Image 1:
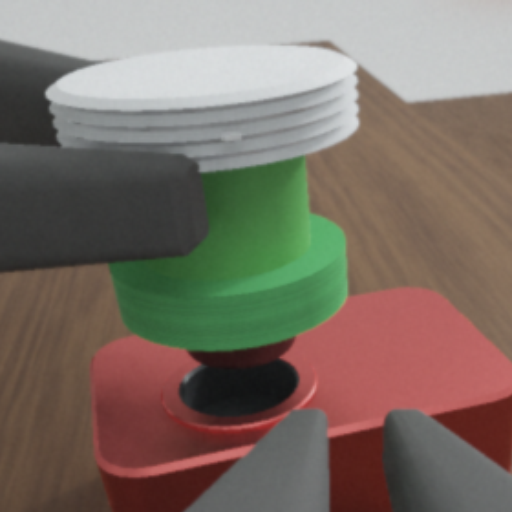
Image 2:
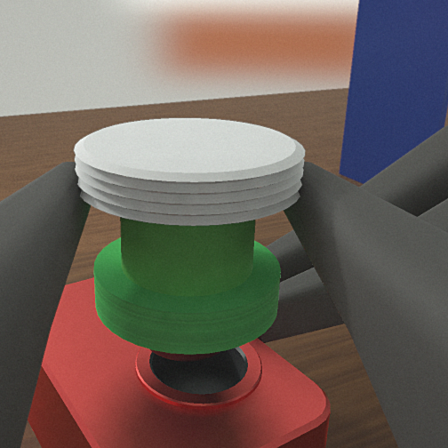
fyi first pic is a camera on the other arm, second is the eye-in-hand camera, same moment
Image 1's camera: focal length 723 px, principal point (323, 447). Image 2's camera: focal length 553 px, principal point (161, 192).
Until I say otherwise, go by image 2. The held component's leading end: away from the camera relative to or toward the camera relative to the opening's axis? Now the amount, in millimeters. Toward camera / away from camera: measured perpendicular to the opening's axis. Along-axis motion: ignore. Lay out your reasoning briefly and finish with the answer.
Image 2: leading end at (185, 334), opening at (198, 360)
Image 1: leading end at (241, 341), opening at (239, 382)
Let g be the gap along the axis, d the offset away from image 2's camera, and s the offset to the right in image 2
s ≈ -4.0 mm
In image 2 it looks 7.1 mm out along the axis: 0.8 g + 0.6 d + 0.01 s = 7.1
In image 1 it looks 1.9 mm across the axis (right is positive): 0.88 d - 0.47 s = 1.9
Solving: g = 8.9 mm, d = 0.0 mm
Final answer: 0.0 mm
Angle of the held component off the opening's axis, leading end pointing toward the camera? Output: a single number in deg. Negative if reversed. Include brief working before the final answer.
If it were straight, the held component would be seen about 56° from end-on
It's seen about 56° from end-on
Its top leans 56 - 56 = 0°
Final answer: 0
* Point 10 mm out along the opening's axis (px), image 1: (233, 345)
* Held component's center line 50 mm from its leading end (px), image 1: (209, 113)
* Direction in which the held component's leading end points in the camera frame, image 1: [0.06, 0.80, 0.59]
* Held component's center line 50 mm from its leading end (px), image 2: (188, 170)
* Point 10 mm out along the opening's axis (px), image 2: (199, 331)
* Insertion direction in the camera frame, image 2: [0.00, 0.94, 0.34]
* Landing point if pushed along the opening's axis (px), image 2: (184, 359)
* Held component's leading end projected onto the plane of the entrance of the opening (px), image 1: (246, 374)
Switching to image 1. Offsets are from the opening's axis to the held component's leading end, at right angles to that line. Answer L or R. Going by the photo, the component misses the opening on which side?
R
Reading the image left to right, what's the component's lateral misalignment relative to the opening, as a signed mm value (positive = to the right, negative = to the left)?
+1.9 mm
